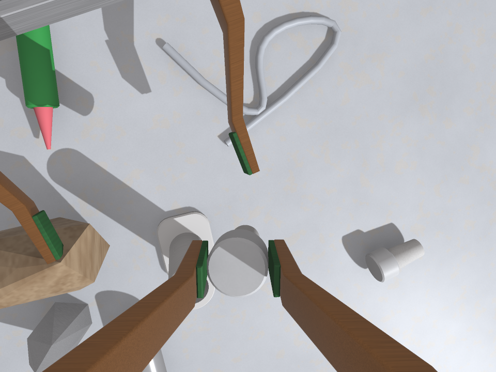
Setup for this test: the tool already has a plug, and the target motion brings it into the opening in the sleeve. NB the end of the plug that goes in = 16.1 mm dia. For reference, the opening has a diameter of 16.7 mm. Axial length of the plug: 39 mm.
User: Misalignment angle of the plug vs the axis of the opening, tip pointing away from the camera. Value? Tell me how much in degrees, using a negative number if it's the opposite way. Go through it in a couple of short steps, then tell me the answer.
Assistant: Tip at (245, 239)
30 mm back along its center line: (239, 260)
If it were straight, that would be at (260, 260)
The difference has a component of 6.8 px nearer to the camera
At about 2.46 px/mm, that's 6.8 / 2.46 = 2.8 mm
Its tail end leans asin(2.8 / 30) = 5° that way, so its tip points further from the camera
Answer: +5
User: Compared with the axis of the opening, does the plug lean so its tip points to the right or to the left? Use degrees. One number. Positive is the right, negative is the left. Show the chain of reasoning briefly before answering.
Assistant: Tip at (245, 239)
30 mm back along its center line: (239, 260)
If it were straight, that would be at (260, 260)
The difference has a component of 20.5 px to the left
At about 2.61 px/mm, that's 20.5 / 2.61 = 7.9 mm
Its tail end leans asin(7.9 / 30) = 15° that way, so its tip points to the right
Answer: +15
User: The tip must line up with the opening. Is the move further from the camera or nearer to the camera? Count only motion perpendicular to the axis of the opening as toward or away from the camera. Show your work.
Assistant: Tip at (245, 239), opening at (191, 288)
Gap along the axis ≈ 11.9 mm
Pushed straight in, it lands at (240, 232)
Its miss has a component of 34.2 px nearer to the camera
Scale that way ≈ 1.91 px/mm
Offset = 34.2 / 1.91 = 17.9 mm
Answer: further
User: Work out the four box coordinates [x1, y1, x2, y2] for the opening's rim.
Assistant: [174, 271, 208, 304]
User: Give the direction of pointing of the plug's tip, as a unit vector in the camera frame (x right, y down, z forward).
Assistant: [0.07, -0.12, 0.99]
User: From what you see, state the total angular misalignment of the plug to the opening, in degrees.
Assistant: 16°
